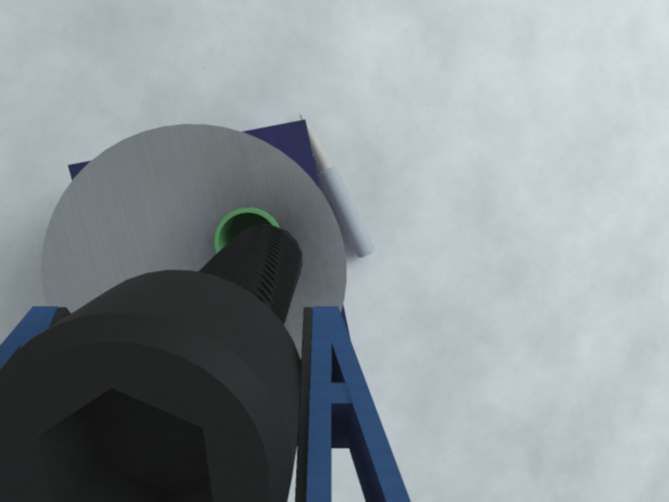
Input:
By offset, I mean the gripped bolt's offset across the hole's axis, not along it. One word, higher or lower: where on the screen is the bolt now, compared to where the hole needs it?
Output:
lower
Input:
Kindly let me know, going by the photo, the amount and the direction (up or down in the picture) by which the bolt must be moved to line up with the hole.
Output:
Up, 0.8 mm
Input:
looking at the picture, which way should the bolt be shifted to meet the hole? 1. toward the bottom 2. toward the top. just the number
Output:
2
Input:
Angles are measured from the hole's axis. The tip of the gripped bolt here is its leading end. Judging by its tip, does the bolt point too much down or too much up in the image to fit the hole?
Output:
up
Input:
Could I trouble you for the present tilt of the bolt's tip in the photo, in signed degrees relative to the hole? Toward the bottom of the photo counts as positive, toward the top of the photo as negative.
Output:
-6°
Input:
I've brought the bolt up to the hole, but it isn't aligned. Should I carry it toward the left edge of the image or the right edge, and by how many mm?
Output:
The left edge, 6.7 mm
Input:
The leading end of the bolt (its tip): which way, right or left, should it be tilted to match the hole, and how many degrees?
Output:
Left, 8°
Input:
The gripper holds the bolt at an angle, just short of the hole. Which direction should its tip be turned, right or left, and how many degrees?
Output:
Left, 8 degrees
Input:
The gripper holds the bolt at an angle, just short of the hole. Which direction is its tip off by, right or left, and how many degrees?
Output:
Right, 8 degrees
